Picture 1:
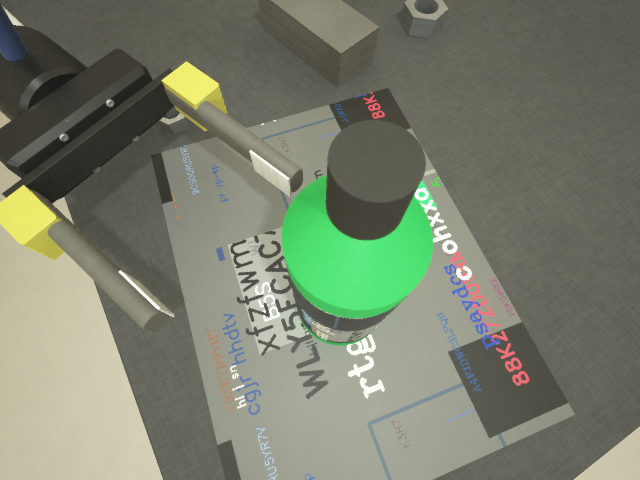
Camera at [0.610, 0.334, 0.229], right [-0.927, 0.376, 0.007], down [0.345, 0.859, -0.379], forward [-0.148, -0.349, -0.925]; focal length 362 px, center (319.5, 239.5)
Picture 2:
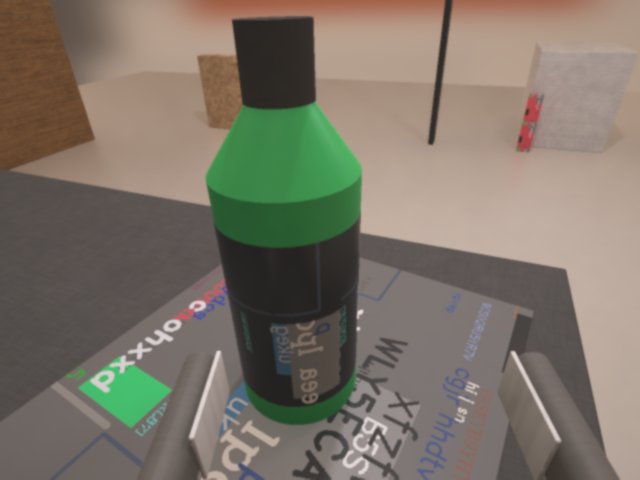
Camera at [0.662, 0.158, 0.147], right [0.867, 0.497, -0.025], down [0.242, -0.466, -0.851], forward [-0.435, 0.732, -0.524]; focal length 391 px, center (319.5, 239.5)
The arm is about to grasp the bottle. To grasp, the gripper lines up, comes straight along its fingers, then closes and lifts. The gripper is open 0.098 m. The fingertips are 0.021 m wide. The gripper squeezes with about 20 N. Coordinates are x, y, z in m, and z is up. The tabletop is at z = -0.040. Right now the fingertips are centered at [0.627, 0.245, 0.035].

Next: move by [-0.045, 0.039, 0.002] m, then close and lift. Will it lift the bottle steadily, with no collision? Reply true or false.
true

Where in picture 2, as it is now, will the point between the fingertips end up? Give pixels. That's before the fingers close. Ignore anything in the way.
[310, 274]

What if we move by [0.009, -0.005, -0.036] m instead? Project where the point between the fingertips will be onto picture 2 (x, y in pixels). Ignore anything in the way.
[375, 453]

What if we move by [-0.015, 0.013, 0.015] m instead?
[340, 304]
